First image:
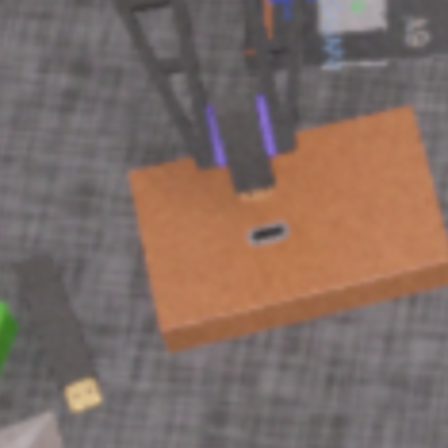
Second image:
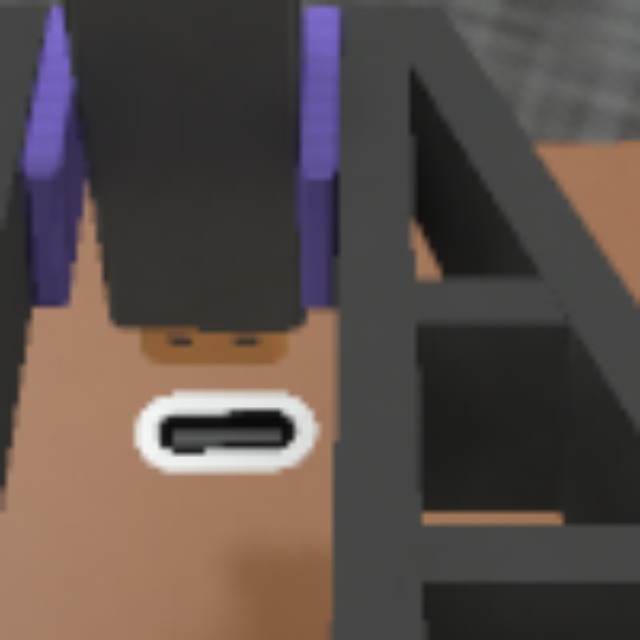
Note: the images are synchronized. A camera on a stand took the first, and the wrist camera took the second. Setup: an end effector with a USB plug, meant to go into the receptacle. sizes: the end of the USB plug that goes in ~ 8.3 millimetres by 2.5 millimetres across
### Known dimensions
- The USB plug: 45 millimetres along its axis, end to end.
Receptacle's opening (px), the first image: (268, 233)
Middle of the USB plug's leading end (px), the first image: (258, 195)
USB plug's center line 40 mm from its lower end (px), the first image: (235, 114)
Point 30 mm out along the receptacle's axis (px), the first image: (252, 176)
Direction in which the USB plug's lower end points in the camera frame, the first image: [0.01, 0.45, 0.89]
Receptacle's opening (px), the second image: (226, 432)
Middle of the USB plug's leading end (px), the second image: (215, 346)
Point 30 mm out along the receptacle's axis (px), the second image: (204, 190)
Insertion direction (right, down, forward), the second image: [0.02, 0.62, 0.79]
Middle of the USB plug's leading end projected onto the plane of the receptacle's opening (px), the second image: (225, 465)
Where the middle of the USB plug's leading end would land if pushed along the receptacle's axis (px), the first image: (266, 225)
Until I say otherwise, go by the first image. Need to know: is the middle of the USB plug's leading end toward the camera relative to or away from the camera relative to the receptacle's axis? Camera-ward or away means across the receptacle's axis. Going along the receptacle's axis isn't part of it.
Away
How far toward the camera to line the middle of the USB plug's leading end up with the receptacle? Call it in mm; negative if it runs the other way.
2.3
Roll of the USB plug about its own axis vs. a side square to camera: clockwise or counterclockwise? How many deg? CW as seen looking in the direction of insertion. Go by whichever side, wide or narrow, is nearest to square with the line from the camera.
Hard to tell from this view: probably between 16° clockwise and 16° counterclockwise. A closer look or another angle would help.
